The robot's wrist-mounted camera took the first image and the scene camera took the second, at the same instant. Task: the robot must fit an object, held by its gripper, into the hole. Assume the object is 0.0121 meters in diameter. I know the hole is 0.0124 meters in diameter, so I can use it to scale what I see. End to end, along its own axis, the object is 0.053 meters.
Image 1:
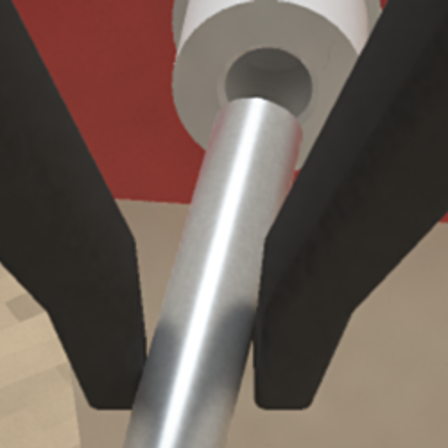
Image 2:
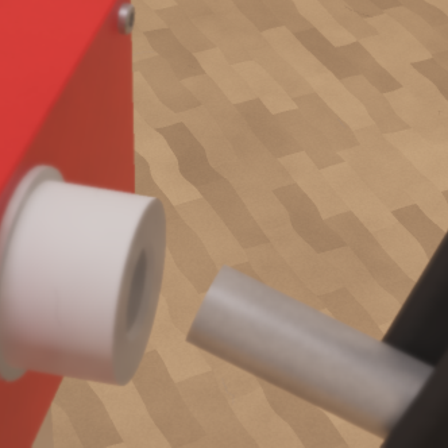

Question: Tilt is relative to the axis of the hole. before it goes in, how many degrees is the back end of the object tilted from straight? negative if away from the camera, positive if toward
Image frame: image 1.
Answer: -16°

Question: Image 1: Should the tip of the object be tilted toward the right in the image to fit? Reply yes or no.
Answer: no
